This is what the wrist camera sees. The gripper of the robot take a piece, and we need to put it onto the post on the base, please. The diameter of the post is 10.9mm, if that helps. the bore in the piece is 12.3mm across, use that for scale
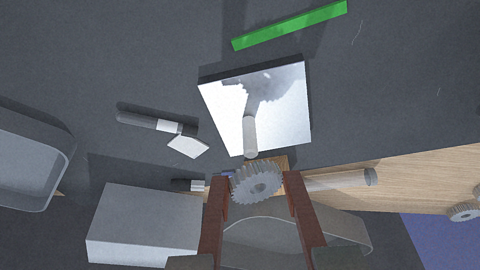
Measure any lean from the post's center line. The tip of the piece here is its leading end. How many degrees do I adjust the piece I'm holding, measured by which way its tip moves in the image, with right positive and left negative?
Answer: 15°
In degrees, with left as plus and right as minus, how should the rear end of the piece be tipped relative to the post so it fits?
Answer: +15°
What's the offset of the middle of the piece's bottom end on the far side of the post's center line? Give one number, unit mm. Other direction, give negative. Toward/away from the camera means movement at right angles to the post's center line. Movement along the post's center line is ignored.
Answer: 8.2
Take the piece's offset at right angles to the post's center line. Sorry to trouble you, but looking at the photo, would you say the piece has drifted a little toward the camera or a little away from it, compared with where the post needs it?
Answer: away
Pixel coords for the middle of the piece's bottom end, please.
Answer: (253, 177)
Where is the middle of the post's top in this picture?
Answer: (250, 155)
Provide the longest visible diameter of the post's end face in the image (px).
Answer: 11
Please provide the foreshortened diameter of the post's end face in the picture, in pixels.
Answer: 7
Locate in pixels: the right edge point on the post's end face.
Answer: (256, 155)
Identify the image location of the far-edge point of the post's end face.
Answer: (251, 158)
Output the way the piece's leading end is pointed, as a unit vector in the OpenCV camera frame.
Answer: [-0.29, -0.69, 0.66]
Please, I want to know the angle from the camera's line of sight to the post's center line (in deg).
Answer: 52
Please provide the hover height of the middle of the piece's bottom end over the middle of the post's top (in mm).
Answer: 13.7
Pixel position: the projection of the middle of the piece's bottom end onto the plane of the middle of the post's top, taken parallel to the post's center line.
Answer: (252, 162)
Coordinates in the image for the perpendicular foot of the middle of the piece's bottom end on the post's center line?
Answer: (252, 171)
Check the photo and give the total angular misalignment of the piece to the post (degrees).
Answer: 15
